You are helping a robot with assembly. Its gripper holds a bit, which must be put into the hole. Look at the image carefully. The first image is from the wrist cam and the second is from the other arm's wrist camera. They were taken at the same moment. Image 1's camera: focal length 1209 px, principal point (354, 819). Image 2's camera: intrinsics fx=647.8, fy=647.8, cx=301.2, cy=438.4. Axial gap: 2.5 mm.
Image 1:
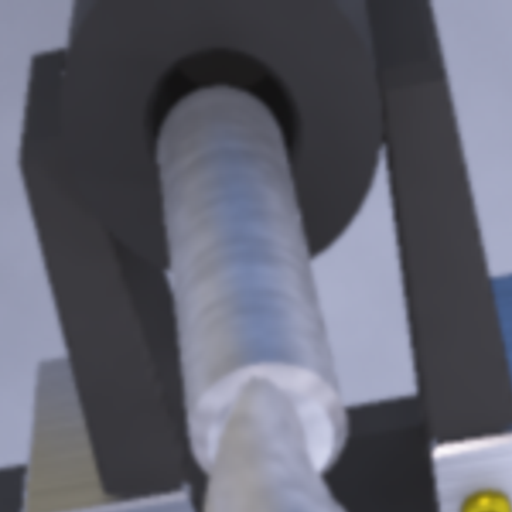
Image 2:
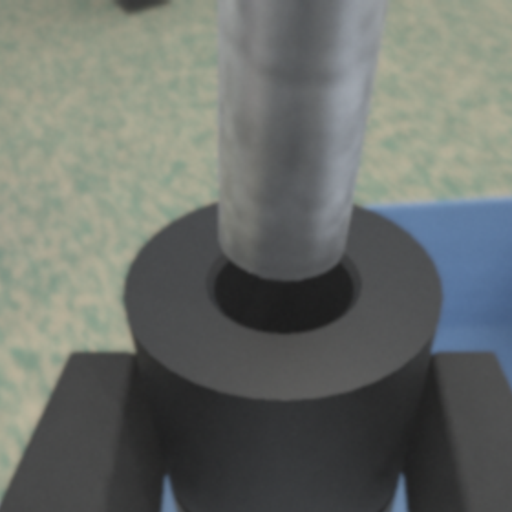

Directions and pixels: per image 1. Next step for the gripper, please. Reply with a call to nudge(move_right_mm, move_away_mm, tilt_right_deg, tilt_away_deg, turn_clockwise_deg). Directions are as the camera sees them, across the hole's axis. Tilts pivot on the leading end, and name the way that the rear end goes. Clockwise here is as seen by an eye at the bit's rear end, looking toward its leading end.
nudge(0.3, 0.3, -5, 0, 0)
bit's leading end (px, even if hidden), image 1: (220, 147)
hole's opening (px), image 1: (223, 134)
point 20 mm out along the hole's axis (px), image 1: (225, 291)
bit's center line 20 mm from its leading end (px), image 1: (248, 309)
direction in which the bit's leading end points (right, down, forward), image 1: [-0.15, -0.81, 0.57]
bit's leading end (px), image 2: (281, 248)
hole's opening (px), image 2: (283, 280)
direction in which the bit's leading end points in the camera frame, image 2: [-0.10, 0.60, 0.79]
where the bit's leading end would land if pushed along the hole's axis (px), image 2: (281, 277)
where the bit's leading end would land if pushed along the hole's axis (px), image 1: (220, 130)

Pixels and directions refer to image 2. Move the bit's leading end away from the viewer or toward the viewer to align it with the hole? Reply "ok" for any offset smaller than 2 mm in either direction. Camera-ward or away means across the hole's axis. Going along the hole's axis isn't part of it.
ok

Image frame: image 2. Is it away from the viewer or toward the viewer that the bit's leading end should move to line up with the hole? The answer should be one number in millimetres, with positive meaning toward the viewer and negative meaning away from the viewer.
0.3
